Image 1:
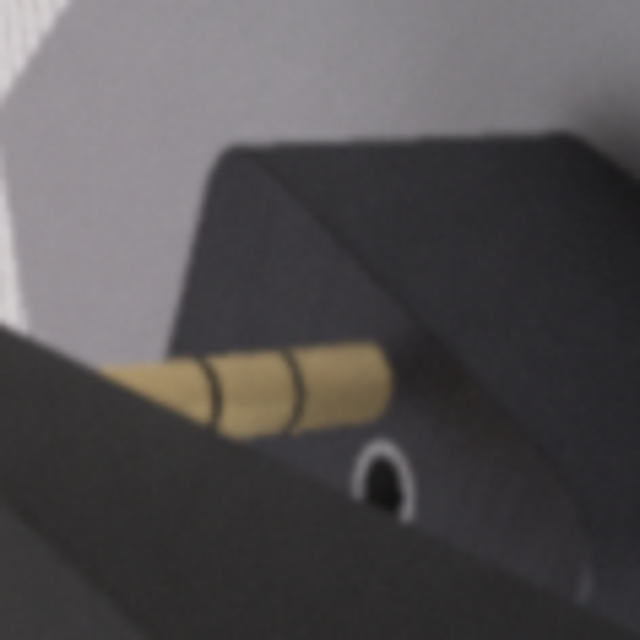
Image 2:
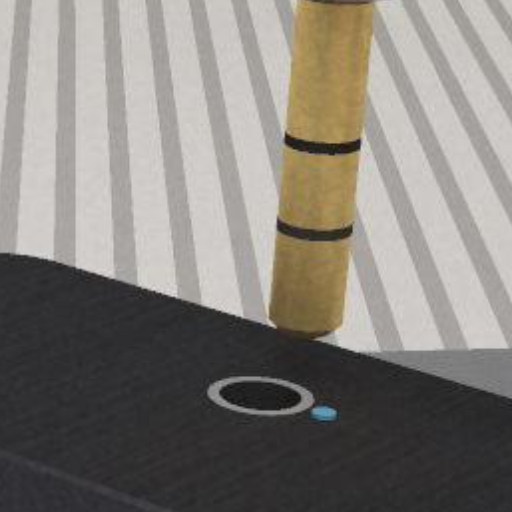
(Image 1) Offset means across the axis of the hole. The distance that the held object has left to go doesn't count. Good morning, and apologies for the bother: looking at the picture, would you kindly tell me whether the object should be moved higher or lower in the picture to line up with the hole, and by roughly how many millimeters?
Lower, by 9.4 mm

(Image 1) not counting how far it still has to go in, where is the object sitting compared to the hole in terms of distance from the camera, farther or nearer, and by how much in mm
nearer, 4.4 mm
